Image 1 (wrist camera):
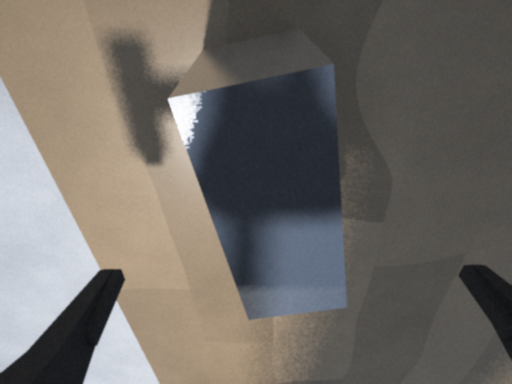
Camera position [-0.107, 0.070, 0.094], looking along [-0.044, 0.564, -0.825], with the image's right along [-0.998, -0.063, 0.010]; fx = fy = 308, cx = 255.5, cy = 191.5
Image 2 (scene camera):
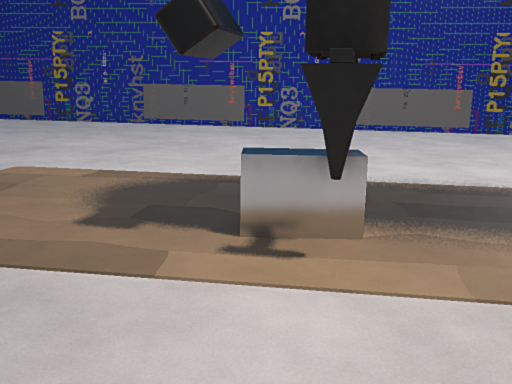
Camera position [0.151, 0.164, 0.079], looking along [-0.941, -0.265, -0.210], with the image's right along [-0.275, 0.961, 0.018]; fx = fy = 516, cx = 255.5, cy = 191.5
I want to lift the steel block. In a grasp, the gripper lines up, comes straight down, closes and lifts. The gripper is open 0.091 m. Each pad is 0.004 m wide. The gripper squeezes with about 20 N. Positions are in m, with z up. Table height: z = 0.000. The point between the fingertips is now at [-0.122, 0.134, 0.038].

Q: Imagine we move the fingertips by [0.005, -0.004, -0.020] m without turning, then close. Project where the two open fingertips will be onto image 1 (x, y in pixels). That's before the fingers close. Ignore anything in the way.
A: [127, 212] and [414, 209]

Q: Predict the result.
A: It's held firmly, and lifts cleanly.

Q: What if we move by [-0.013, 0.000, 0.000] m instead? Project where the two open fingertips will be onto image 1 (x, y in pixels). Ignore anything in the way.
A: [171, 275] and [504, 270]

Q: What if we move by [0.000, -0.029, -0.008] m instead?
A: [113, 164] and [494, 160]

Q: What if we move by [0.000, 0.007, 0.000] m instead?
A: [128, 289] and [449, 285]

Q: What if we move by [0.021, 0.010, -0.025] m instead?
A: [93, 234] and [350, 231]

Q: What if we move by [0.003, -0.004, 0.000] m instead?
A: [110, 262] and [455, 258]
